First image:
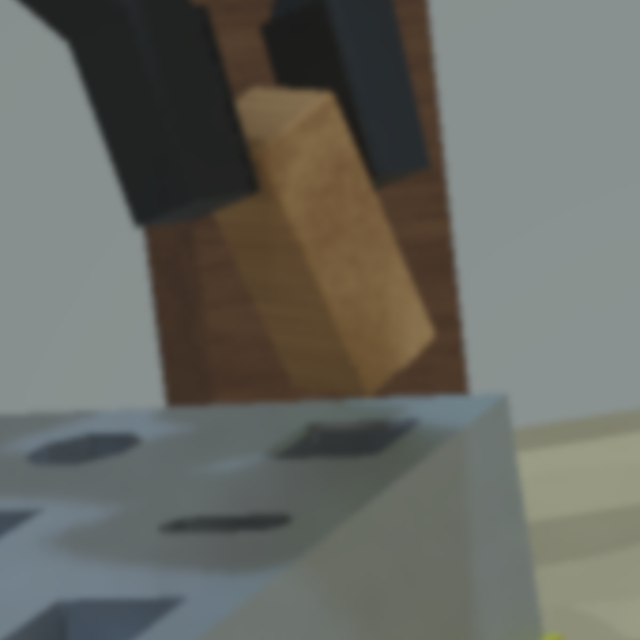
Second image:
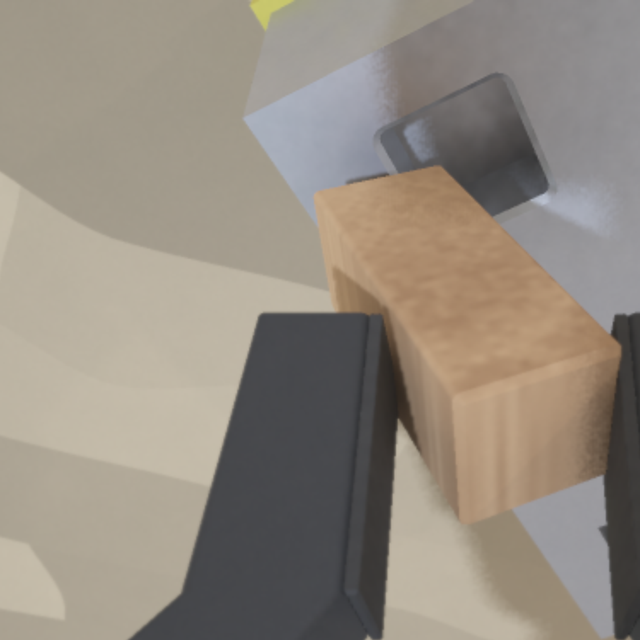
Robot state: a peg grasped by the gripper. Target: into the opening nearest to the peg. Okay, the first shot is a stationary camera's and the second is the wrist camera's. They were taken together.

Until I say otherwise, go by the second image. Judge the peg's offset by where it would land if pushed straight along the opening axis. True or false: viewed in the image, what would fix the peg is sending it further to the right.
True

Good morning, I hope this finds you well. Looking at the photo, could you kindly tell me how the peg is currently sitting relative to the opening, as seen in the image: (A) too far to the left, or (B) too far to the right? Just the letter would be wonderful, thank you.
A

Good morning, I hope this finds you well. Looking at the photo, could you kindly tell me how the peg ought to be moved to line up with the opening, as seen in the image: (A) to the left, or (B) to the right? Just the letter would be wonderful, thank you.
B

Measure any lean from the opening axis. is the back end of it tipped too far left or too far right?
right

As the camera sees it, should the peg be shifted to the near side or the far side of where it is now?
the near side

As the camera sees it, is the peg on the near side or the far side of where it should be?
the far side

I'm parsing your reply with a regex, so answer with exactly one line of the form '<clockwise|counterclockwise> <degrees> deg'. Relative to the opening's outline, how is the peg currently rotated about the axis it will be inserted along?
clockwise 23 deg

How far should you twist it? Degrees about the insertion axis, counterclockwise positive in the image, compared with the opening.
+23
